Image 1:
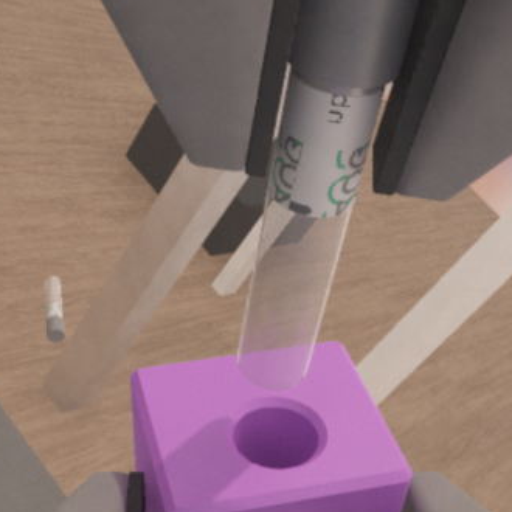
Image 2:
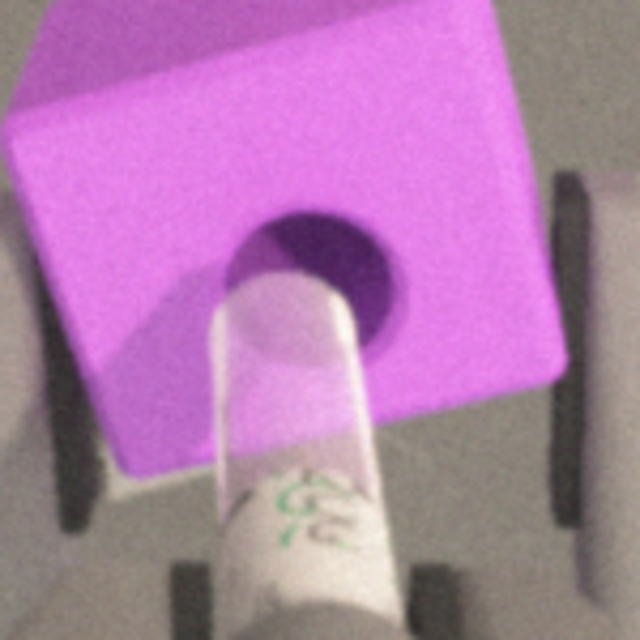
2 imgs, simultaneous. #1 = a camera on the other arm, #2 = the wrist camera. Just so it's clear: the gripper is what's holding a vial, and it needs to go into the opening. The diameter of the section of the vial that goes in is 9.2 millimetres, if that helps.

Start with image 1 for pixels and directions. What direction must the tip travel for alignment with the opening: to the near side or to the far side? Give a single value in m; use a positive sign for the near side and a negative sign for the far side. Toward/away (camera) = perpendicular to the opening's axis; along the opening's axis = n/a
0.0019
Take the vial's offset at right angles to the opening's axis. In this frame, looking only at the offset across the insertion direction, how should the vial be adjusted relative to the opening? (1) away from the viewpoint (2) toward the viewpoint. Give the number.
2
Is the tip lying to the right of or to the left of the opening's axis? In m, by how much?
Left, 0.0017 m
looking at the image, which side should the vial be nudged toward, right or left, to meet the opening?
right
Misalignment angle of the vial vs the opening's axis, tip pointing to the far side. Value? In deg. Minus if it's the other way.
1.4
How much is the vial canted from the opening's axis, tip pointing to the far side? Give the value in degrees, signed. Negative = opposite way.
1.4
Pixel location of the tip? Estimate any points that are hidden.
[271, 367]
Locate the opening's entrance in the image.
[276, 431]
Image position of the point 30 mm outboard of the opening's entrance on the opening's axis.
[299, 240]
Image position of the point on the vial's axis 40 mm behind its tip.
[342, 56]
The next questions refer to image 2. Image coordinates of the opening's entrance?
[308, 297]
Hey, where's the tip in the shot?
[281, 329]
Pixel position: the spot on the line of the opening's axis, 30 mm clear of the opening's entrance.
[293, 513]
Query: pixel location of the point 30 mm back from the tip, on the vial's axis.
[308, 584]
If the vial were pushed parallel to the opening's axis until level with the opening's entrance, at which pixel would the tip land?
[286, 269]
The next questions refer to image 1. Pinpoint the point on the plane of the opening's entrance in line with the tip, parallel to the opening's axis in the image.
[265, 420]
